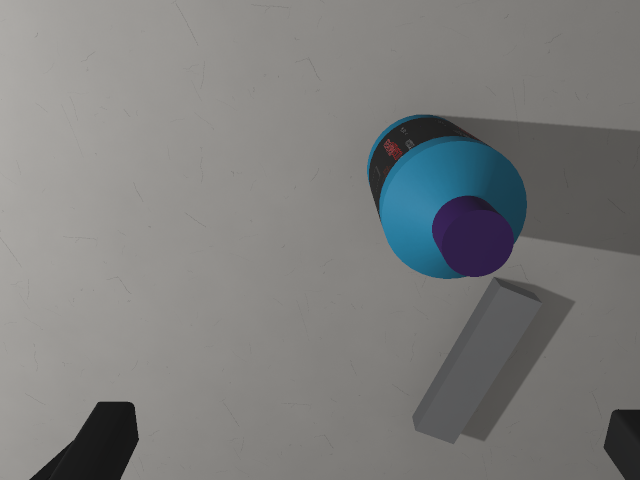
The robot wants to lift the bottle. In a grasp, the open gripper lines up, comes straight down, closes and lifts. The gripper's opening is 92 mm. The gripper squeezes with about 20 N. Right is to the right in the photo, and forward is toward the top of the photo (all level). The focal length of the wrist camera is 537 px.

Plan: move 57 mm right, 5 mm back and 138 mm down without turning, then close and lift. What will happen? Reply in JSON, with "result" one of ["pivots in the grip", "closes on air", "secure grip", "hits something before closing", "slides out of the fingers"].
{"result": "secure grip"}

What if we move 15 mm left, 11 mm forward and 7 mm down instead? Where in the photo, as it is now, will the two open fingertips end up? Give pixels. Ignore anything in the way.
[68, 353] and [523, 360]

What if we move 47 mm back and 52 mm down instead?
[208, 434] and [499, 439]
